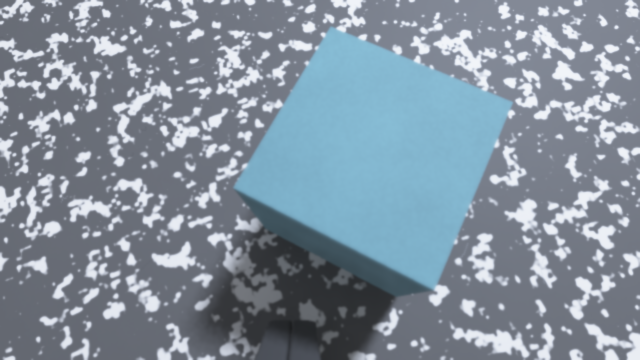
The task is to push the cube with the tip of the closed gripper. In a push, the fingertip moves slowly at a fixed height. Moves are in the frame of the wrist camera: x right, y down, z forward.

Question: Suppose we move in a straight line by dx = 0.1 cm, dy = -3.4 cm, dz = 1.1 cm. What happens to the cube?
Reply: It slides, and turns clockwise by about 20° (seen from above).

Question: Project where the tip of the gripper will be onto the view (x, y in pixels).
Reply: [296, 201]
